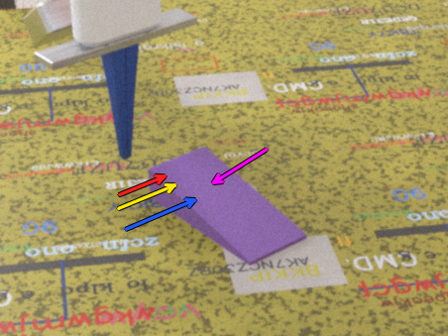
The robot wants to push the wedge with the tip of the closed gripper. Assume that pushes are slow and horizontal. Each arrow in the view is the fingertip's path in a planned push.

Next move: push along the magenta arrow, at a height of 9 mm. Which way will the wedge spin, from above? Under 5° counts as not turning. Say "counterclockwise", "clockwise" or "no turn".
counterclockwise
